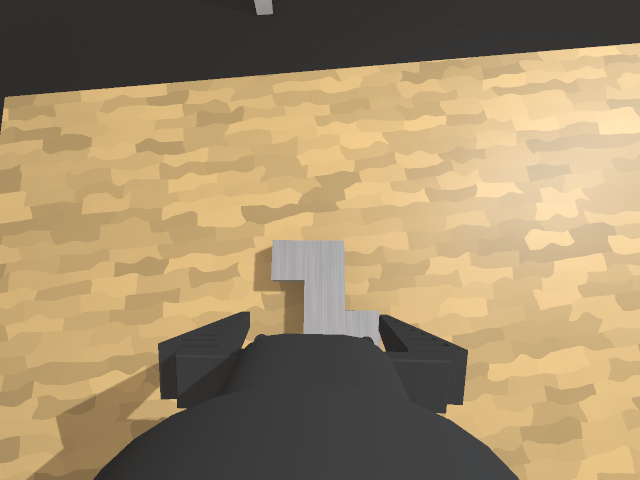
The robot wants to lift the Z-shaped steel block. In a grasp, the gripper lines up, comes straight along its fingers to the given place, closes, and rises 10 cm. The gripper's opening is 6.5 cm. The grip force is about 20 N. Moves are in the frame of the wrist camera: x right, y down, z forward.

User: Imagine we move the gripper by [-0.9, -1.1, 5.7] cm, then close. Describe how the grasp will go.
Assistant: It's held firmly, and lifts cleanly.

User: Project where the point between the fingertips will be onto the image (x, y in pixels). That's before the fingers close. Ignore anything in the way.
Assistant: [303, 282]

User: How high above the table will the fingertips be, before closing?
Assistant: 0.5 cm

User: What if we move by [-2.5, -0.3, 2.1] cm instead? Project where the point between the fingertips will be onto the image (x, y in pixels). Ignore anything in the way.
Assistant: [272, 305]

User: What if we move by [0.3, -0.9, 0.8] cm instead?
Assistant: [320, 299]
